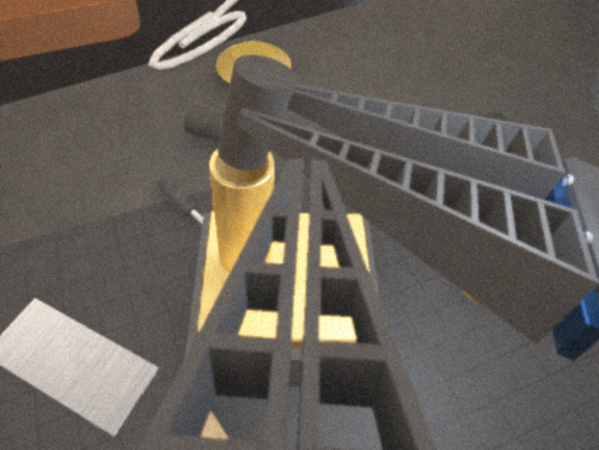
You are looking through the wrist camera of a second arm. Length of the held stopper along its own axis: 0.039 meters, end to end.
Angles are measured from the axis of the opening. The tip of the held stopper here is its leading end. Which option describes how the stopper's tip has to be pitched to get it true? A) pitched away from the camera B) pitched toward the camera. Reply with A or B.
A

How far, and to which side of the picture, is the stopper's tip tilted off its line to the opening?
14° to the left

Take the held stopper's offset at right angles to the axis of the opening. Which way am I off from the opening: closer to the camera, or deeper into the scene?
Closer to the camera.

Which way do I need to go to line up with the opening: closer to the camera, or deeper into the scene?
Deeper into the scene.
